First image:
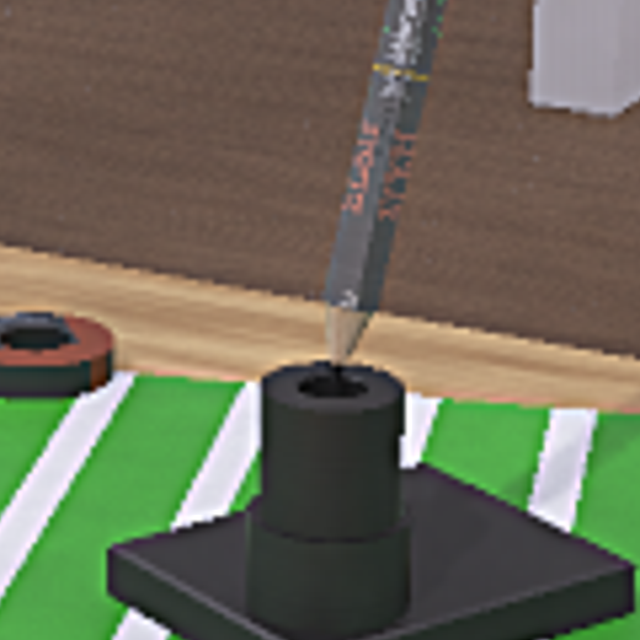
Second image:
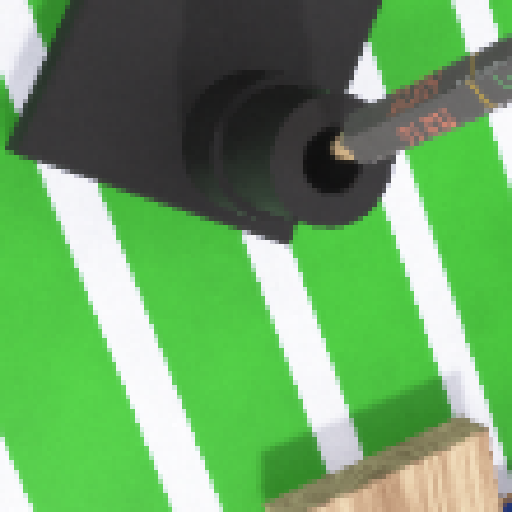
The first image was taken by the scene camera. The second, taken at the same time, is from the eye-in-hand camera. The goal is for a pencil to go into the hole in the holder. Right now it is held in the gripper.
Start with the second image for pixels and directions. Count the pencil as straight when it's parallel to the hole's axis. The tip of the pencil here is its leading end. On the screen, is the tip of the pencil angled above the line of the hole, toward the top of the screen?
No
